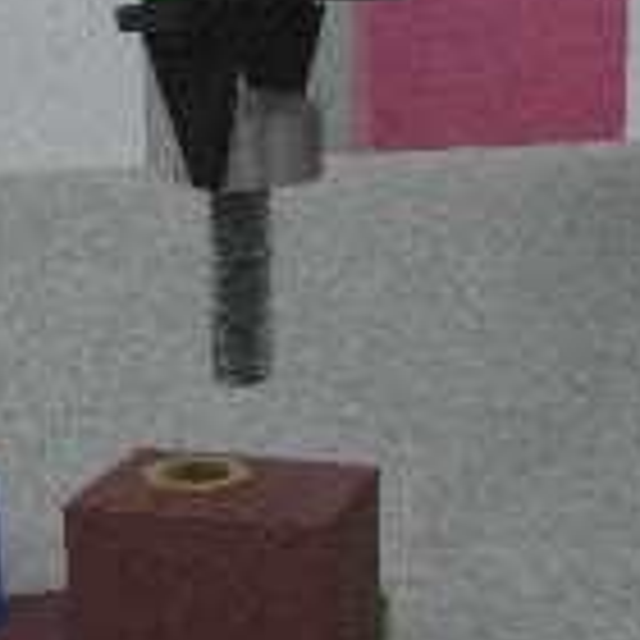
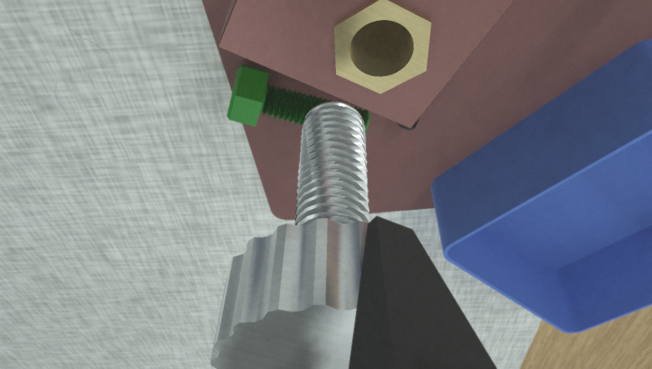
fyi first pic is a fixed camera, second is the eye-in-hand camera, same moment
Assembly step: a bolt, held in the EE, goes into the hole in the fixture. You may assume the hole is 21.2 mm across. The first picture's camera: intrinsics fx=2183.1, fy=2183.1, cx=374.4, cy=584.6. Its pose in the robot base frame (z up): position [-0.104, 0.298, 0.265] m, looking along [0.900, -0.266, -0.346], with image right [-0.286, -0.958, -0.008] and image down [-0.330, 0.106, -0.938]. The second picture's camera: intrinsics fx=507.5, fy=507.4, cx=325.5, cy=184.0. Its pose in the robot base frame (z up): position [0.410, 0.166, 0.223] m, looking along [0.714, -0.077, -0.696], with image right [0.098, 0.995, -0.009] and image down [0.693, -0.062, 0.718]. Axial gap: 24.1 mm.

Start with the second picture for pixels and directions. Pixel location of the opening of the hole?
(381, 49)

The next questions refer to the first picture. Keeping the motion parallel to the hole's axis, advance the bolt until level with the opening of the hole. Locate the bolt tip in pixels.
(244, 456)

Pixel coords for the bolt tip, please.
(241, 379)

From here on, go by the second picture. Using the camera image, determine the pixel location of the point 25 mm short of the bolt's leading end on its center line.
(332, 179)

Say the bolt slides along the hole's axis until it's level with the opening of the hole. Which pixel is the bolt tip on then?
(333, 82)

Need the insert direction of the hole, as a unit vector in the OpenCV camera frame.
[0.01, -0.72, 0.70]

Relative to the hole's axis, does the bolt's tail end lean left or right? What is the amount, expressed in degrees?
0°

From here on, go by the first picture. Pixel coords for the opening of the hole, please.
(196, 472)

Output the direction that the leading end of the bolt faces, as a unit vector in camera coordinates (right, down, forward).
[-0.01, 0.93, 0.38]

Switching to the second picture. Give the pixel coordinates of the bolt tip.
(333, 125)

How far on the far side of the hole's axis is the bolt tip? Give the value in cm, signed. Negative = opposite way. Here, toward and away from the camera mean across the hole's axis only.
1.14

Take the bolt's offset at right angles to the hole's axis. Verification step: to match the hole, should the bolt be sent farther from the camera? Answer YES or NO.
NO

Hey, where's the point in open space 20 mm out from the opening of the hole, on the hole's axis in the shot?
(386, 84)

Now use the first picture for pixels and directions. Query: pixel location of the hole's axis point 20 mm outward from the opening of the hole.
(194, 407)

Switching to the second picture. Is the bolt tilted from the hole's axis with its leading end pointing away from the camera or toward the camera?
away

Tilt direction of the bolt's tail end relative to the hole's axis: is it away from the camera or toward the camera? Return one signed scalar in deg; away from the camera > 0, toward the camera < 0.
-2

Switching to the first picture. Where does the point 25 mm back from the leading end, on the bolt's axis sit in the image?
(240, 297)

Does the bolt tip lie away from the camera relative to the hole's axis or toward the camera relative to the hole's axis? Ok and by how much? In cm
away, 1.47 cm

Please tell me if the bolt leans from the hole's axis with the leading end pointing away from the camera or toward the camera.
away

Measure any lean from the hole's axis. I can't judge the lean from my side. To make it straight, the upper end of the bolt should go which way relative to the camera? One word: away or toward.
away
